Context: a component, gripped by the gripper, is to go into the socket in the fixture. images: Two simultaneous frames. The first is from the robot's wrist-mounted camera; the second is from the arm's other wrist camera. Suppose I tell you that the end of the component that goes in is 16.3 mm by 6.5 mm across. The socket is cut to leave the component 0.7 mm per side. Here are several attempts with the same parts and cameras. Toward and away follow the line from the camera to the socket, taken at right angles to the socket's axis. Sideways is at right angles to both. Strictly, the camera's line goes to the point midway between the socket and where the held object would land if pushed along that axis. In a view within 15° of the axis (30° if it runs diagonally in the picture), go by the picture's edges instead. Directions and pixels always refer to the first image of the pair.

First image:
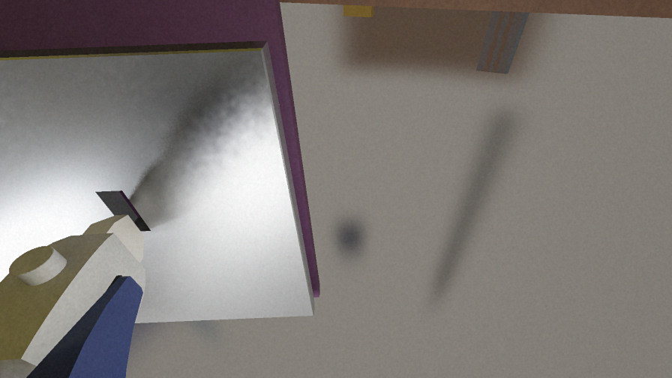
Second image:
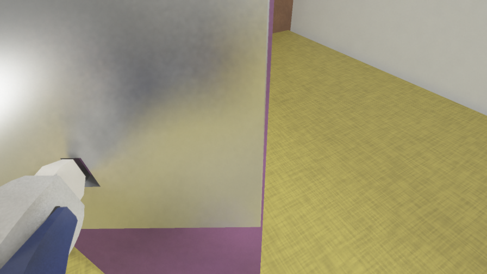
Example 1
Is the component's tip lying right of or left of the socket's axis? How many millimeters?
Right, 3.3 mm
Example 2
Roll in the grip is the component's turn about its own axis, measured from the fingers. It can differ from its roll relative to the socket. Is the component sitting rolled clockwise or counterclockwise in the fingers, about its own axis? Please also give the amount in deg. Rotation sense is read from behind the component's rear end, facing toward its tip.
0 degrees
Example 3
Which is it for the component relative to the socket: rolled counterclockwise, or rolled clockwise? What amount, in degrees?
0 degrees
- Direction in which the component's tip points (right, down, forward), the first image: [-0.05, -0.65, 0.76]

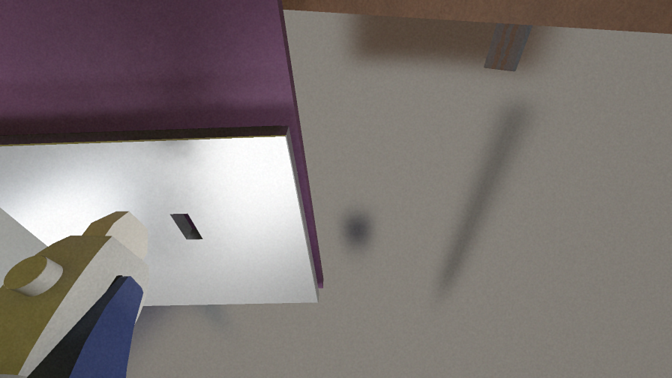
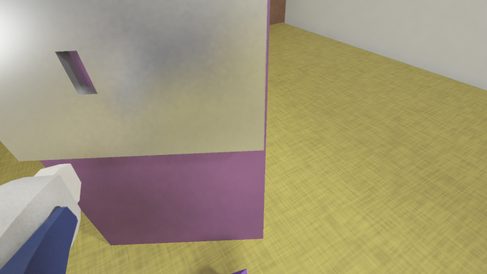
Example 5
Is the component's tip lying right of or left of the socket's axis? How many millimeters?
Left, 16.4 mm
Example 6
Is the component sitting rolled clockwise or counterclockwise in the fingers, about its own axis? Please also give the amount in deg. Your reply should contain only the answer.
0 degrees
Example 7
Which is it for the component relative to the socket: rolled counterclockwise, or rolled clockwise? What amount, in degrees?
0 degrees
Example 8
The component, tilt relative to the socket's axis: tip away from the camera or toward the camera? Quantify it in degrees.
Toward, 7 degrees
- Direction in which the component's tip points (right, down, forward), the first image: [0.05, -0.75, 0.66]

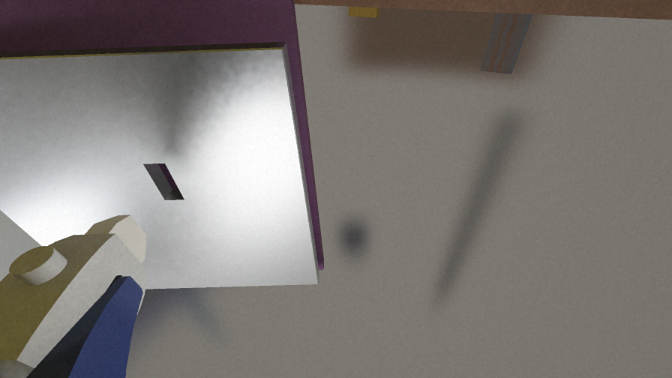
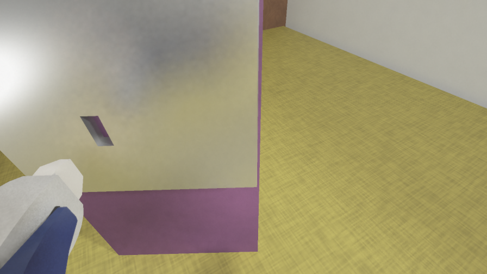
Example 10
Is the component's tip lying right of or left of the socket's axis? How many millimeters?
0.0 mm
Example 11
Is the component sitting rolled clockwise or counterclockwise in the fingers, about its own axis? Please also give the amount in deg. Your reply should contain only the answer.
0 degrees
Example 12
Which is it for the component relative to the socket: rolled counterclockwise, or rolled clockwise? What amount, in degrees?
0 degrees
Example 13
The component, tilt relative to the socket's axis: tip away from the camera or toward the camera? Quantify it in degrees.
0 degrees
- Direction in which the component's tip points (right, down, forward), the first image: [-0.01, -0.65, 0.76]

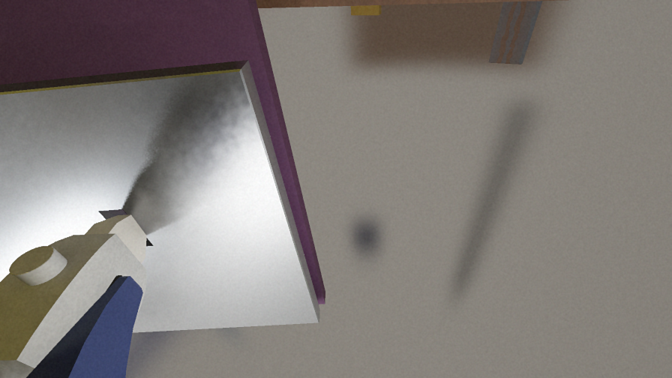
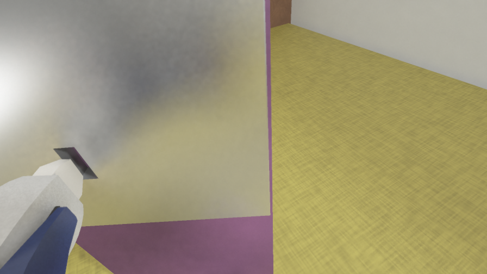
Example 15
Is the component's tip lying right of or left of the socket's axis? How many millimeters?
Right, 0.7 mm
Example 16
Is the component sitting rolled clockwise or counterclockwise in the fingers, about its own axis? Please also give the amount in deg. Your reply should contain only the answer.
0 degrees
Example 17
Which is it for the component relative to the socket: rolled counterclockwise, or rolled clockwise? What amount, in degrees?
Clockwise, 3 degrees
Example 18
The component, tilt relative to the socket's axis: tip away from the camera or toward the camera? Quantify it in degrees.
0 degrees
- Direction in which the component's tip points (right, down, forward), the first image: [-0.01, -0.65, 0.76]

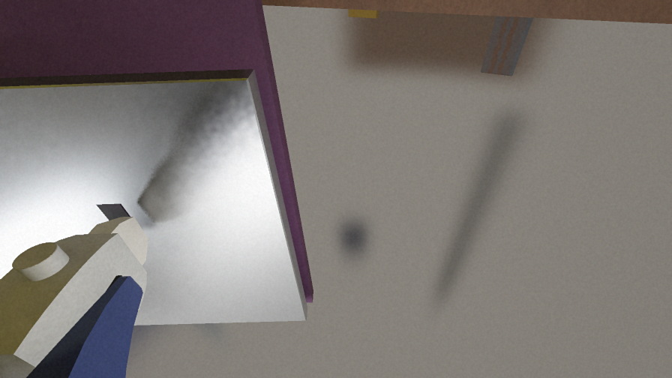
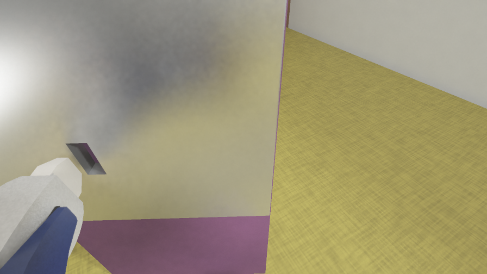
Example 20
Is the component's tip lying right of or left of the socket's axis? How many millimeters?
Right, 3.5 mm
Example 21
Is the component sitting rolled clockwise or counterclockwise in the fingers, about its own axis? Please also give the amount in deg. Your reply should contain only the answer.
0 degrees
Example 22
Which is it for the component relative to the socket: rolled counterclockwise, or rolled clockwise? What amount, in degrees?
0 degrees
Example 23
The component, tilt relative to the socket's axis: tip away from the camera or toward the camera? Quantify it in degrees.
Away, 2 degrees
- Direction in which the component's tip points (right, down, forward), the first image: [-0.01, -0.61, 0.80]
